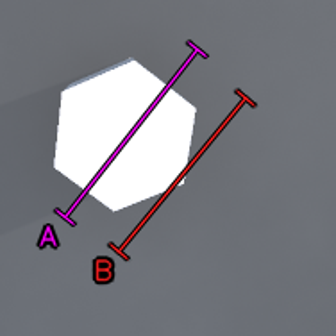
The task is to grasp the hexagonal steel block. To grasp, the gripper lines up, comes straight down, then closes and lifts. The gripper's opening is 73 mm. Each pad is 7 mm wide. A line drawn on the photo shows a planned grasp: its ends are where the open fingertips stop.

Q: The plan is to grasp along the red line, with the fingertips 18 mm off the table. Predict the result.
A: It slips out as the fingers close.
